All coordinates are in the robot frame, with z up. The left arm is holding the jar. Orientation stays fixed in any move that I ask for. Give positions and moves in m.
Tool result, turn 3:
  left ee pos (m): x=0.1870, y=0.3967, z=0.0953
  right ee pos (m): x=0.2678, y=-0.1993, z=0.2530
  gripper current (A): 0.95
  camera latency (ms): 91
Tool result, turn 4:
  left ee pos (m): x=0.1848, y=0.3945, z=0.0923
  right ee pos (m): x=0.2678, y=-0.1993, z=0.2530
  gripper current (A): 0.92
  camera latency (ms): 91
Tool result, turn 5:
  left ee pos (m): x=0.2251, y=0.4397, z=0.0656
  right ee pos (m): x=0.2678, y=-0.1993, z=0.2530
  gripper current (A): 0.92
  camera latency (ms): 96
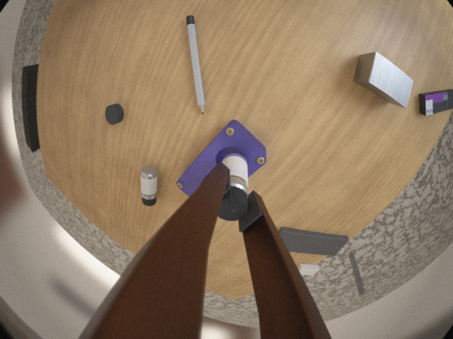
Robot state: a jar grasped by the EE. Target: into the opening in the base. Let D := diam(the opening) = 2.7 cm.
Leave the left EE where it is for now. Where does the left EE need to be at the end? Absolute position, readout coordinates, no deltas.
x=0.2251, y=0.4397, z=0.0656

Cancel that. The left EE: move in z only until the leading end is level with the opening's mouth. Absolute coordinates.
x=0.2251, y=0.4397, z=0.0578

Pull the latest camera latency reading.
96 ms
